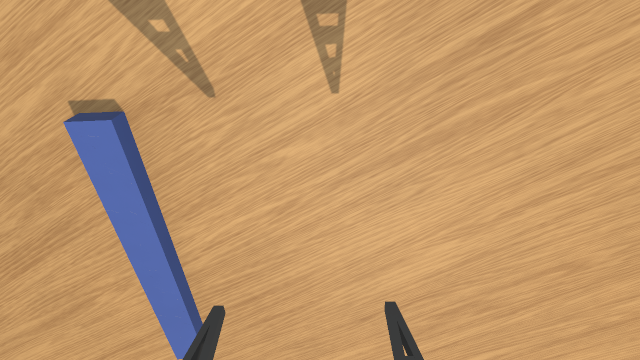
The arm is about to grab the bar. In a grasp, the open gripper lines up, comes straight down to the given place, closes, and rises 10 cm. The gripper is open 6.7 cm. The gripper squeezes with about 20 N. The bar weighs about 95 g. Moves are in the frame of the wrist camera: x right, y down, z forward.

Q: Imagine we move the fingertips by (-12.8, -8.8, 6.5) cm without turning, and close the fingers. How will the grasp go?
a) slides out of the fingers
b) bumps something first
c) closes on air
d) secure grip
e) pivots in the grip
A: d
